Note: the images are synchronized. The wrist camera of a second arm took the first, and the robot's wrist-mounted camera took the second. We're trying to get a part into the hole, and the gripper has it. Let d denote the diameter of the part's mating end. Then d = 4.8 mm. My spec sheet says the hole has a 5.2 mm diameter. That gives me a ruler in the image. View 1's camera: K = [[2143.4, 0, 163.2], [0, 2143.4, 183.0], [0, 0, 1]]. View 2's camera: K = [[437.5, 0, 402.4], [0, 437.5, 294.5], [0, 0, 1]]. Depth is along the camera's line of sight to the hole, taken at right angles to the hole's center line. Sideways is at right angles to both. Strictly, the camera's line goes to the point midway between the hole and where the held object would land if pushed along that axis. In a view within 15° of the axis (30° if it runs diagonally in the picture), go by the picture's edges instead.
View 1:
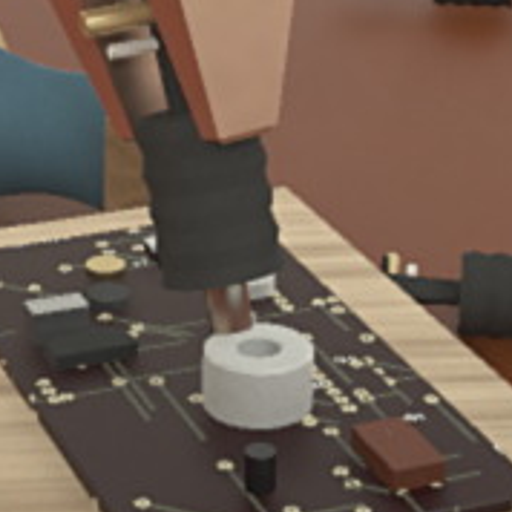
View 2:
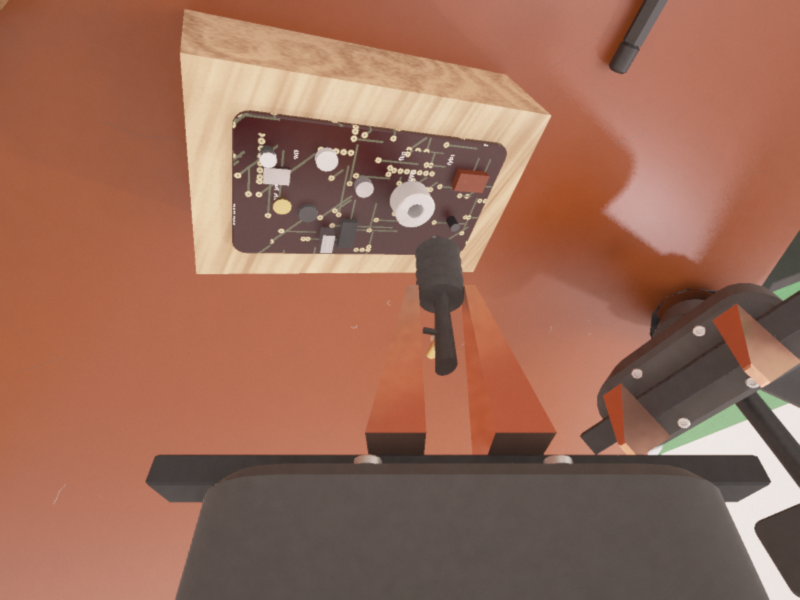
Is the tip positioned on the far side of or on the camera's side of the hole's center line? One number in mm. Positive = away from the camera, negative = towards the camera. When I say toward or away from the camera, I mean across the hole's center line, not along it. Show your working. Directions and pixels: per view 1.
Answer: View 1: tip at (232, 329), hole at (258, 346)
View 2: tip at (436, 241), hole at (415, 211)
Let g be the gap along the axis, d the offset away from view 1's camera, and s the offset to the right in view 1
s ≈ -3.0 mm
In view 1 it looks 1.8 mm out along the axis: 0.89 g + 0.45 d = 1.8
In view 2 it looks 11.3 mm out along the axis: 0.66 g - 0.66 d - 0.35 s = 11.3
Solving: g = 6.6 mm, d = -9.0 mm
Final answer: -9.0
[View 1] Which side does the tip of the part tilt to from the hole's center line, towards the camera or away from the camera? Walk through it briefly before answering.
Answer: If it were straight, the part would be seen about 64° from end-on
It's seen about 77° from end-on
Its back end leans 77 - 64 = 13° away from the camera, so its tip points towards the camera
Final answer: towards
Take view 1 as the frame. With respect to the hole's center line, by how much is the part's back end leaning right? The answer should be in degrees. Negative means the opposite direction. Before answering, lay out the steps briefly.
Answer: Tip at (232, 329)
20 mm back along its center line: (202, 152)
If it were straight, that would be at (235, 161)
The difference has a component of 33.7 px left
At about 9.26 px/mm, that's 33.7 / 9.26 = 3.6 mm
Its back end leans asin(3.6 / 20) = 10° that way, so its tip points right
Final answer: -10
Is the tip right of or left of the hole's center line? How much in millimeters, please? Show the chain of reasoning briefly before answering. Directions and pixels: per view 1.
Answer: Tip at (232, 329), hole at (258, 346)
Gap along the axis ≈ 6.5 mm
Pushed straight in, it lands at (231, 381)
Its miss has a component of 26.1 px left
Scale that way ≈ 8.81 px/mm
Offset = 26.1 / 8.81 = 3.0 mm
Final answer: left, 3.0 mm
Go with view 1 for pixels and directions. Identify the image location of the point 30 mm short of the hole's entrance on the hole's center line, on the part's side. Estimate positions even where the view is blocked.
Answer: (263, 102)
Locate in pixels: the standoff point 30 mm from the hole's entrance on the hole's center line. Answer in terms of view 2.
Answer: (450, 277)
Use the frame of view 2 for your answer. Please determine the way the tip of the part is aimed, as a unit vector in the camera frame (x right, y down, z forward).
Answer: [0.00, -0.75, 0.67]
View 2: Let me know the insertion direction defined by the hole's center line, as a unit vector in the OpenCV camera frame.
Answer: [-0.29, -0.72, 0.64]
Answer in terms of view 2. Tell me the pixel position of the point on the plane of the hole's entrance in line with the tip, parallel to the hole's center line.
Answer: (429, 228)
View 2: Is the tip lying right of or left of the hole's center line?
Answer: right
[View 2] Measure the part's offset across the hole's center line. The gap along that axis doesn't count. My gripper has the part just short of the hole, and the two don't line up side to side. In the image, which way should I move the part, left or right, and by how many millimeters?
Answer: Left, 1.5 mm
